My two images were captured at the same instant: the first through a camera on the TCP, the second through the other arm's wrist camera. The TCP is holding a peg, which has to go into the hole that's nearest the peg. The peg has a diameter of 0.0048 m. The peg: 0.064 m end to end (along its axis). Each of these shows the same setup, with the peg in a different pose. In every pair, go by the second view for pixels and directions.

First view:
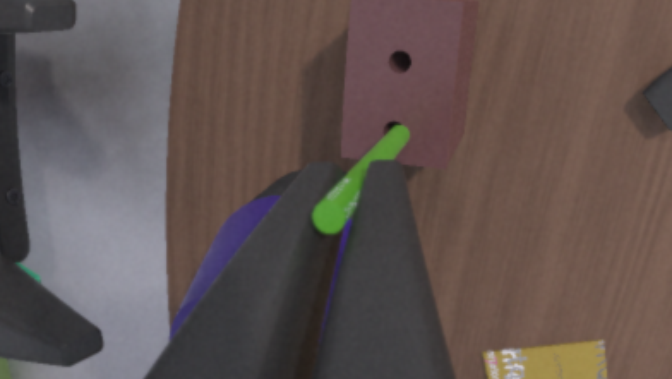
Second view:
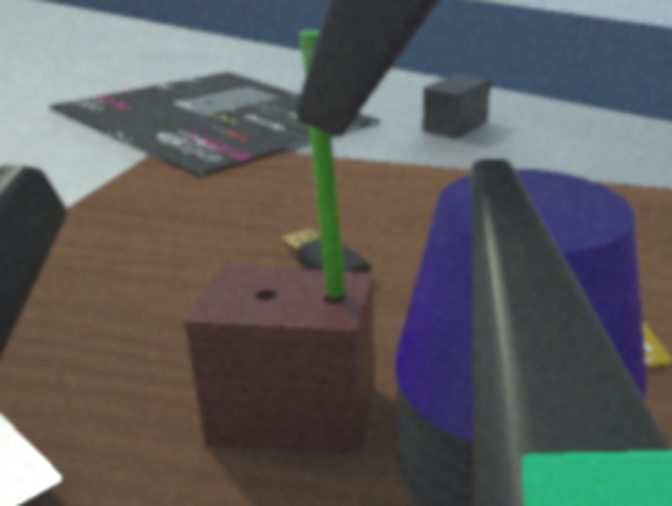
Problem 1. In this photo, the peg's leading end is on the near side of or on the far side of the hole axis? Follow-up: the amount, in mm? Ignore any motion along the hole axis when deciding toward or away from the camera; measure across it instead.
1.5 mm to the far side
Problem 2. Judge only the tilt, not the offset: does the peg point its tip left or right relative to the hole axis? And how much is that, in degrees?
2 degrees right
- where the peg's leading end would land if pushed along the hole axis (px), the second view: [336, 295]

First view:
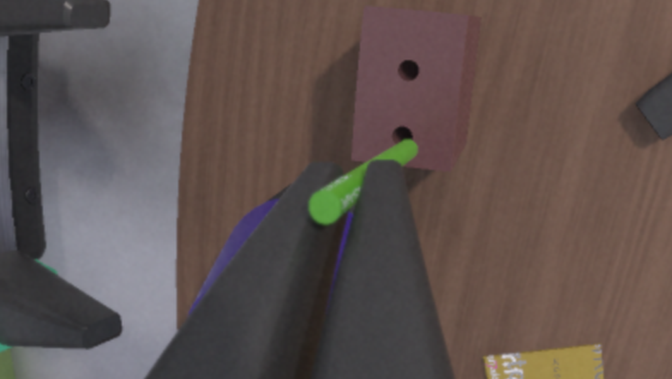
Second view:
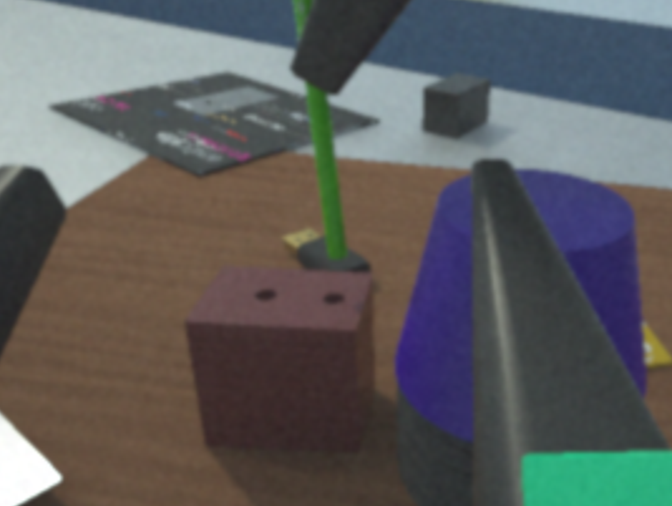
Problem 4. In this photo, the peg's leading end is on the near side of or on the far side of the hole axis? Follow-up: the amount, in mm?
3.4 mm to the far side
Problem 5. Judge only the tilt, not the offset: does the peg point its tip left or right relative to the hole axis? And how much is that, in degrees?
4 degrees right
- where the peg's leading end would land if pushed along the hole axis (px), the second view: [339, 291]
